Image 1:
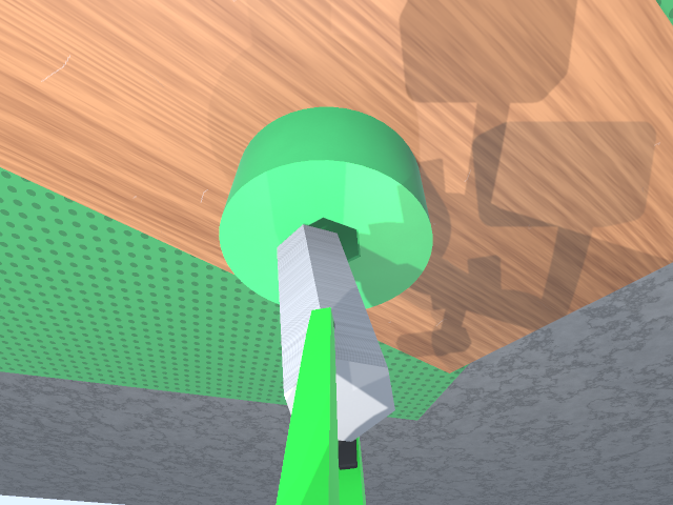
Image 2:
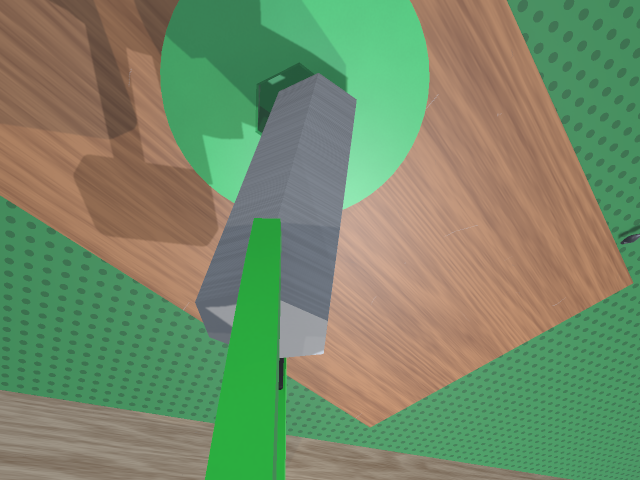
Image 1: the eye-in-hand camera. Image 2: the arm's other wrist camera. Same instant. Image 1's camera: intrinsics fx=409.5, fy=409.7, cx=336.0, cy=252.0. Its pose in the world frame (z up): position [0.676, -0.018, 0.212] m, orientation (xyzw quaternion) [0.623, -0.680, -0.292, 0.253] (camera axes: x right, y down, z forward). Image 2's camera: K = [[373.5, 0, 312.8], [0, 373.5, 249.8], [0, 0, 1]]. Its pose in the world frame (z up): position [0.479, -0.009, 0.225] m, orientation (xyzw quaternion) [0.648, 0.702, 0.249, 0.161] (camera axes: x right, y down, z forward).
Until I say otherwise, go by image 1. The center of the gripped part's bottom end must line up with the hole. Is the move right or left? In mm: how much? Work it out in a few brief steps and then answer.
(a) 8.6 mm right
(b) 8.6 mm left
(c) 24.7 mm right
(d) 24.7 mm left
Tip at [310, 255], hole at [327, 245]
Gap along the axis ≈ 6.5 mm
Pushed straight in, it lands at [311, 247]
Its miss has a component of 15.7 px left
Scale that way ≈ 1.82 px/mm
Offset = 15.7 / 1.82 = 8.6 mm
Answer: a

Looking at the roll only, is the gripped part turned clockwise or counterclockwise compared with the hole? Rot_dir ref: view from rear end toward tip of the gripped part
Counterclockwise

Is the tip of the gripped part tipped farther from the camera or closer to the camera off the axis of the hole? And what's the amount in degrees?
20° farther

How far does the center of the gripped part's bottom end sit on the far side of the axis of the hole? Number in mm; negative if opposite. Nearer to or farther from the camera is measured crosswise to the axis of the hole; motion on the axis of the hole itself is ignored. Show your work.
Image 1: tip at [310, 255], hole at [327, 245]
Image 2: tip at [316, 116], hole at [295, 112]
Let g be the gap along the axis, d the offset away from image 1's camera, and s the offset to the right in image 1
s ≈ -8.6 mm
In image 1 it looks 6.0 mm out along the axis: 0.7 g + 0.71 d + 0.02 s = 6.0
In image 2 it looks 3.5 mm out along the axis: 0.24 g - 0.86 d - 0.45 s = 3.5
Solving: g = 6.5 mm, d = 2.3 mm
Answer: 2.3

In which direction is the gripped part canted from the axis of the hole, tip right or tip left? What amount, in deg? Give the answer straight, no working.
8° left

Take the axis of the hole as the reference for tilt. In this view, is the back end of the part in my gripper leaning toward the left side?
No

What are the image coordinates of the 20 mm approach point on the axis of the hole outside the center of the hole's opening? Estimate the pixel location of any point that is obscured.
[326, 272]

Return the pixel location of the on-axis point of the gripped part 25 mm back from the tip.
[315, 278]

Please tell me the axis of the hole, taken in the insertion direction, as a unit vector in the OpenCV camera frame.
[0.02, -0.71, 0.70]

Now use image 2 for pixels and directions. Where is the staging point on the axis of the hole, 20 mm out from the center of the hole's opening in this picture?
[298, 124]

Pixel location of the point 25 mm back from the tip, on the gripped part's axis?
[308, 150]

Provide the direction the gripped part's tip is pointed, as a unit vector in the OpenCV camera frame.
[0.14, -0.76, 0.63]

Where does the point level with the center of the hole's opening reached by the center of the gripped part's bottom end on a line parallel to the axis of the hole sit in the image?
[315, 112]

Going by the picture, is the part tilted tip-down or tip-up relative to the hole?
tip-up

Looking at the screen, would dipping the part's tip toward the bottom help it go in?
Yes

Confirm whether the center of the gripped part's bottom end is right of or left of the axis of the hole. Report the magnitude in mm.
8.9 mm right

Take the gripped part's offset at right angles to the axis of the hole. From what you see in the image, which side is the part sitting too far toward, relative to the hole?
The right
